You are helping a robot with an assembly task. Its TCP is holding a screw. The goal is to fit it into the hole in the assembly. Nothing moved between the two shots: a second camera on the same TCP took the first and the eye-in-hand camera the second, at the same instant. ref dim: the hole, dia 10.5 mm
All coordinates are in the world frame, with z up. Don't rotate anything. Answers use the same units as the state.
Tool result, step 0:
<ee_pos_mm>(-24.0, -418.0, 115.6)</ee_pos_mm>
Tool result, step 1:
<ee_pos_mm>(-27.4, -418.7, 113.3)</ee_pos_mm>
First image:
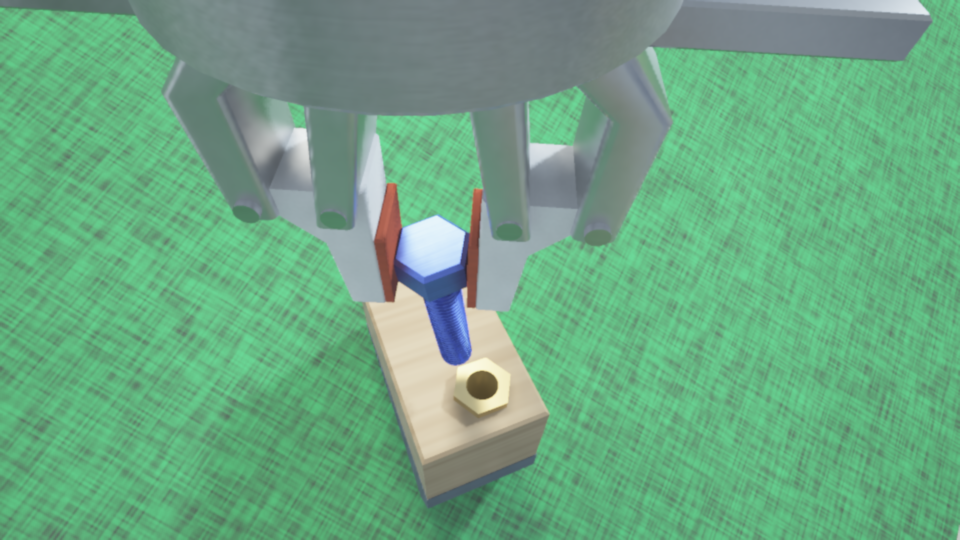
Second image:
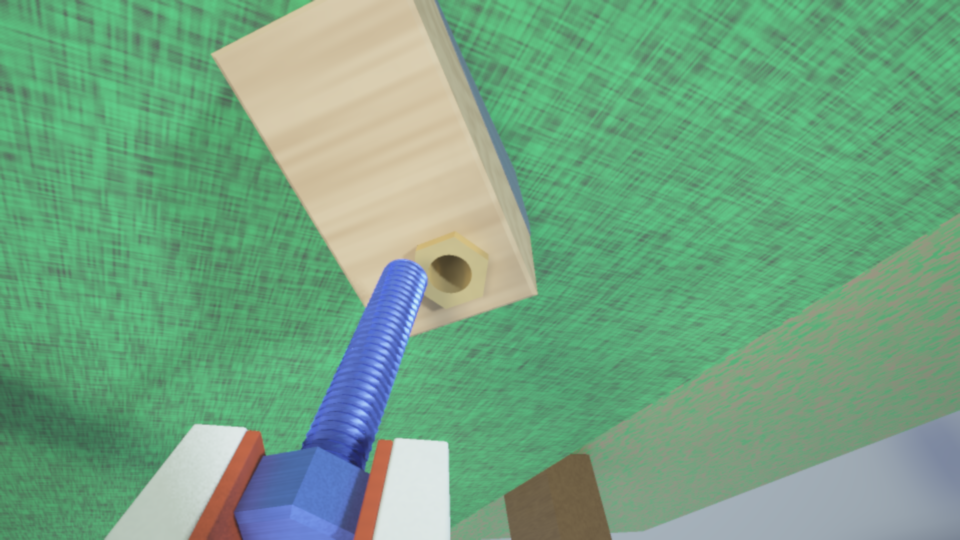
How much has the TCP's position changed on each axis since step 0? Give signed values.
(-3.4, -0.7, -2.3)
